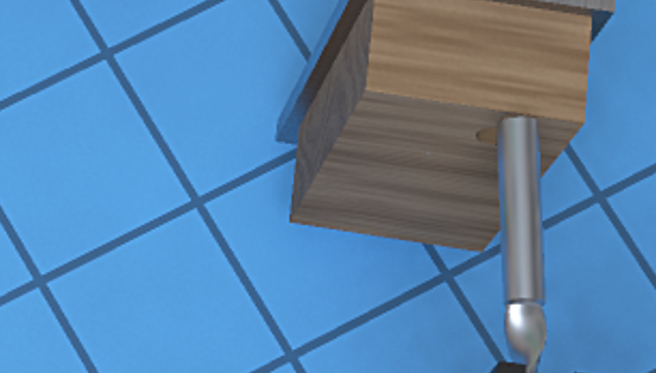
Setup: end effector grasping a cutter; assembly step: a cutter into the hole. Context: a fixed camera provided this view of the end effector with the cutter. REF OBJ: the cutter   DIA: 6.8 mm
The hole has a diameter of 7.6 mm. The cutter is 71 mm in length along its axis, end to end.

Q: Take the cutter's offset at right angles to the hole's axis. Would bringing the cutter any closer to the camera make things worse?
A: Yes

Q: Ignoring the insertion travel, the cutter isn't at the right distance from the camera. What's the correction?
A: Move it farther from the camera.

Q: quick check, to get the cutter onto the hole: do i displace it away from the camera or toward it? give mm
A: away from the camera, 10.9 mm

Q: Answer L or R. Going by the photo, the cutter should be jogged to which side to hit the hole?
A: L

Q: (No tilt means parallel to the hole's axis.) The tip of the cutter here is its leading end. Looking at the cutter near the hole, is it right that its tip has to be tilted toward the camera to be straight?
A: No

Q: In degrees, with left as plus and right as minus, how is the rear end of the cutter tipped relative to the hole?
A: -6°

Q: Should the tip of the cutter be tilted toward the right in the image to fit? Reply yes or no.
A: yes

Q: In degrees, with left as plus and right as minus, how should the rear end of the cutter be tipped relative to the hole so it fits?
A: +6°
